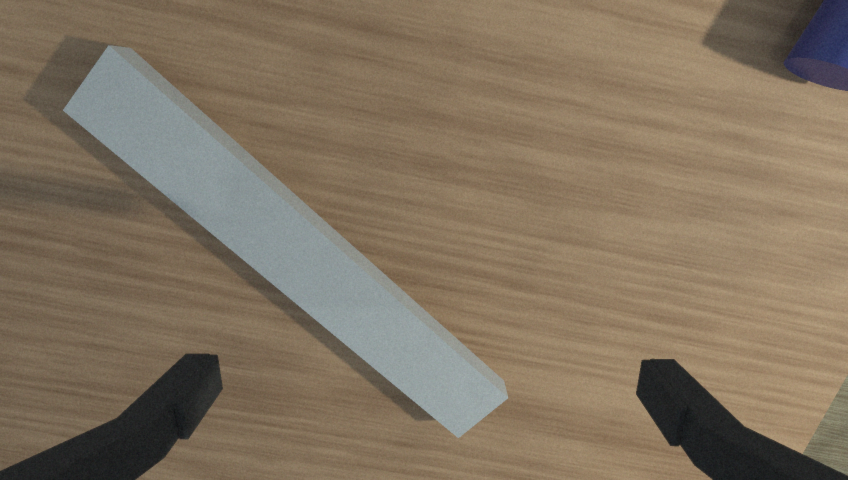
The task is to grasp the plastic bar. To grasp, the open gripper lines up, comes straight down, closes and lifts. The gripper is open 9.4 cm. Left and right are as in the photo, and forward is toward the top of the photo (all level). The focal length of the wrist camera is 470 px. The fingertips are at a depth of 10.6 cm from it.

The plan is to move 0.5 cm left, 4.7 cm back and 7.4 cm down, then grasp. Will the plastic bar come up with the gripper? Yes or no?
No

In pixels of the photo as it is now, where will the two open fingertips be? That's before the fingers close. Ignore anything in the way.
(301, 364) and (532, 367)

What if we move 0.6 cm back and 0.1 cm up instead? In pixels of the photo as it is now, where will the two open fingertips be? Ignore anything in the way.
(222, 395) and (636, 401)

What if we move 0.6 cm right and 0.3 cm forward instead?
(243, 358) and (664, 363)

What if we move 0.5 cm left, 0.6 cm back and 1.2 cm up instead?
(178, 431) and (636, 437)

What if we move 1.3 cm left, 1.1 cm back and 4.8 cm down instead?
(246, 315) and (531, 318)
